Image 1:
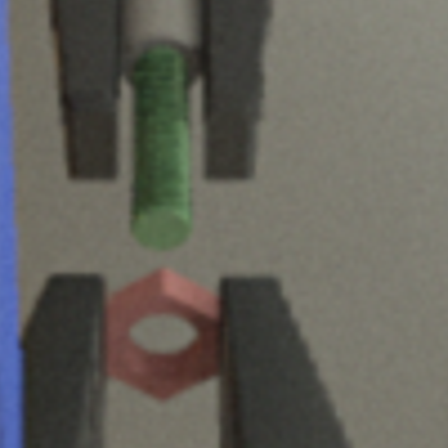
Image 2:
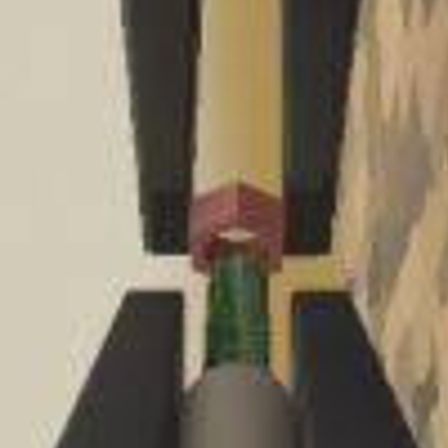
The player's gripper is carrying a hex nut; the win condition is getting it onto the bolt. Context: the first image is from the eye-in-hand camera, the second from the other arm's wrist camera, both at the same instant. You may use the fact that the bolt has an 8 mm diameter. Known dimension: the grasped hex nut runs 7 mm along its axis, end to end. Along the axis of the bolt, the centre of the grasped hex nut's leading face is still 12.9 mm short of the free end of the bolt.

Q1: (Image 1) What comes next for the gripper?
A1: Swing the hex nut's back end 22° away from the camera, pivoting on its leading end. Shift the hex nut 2.1 mm toward the camera. Then slide it straight on.
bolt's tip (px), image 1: [161, 231]
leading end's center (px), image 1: [162, 320]
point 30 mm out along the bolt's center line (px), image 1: [161, 427]
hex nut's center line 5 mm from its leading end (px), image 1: [162, 340]
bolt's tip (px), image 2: [237, 281]
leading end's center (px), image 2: [236, 253]
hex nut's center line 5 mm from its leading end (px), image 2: [237, 227]
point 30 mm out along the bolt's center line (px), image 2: [238, 191]
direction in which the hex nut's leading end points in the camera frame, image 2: [0.00, 0.74, -0.68]
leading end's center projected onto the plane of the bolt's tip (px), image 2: [236, 296]
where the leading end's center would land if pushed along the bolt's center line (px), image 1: [162, 242]
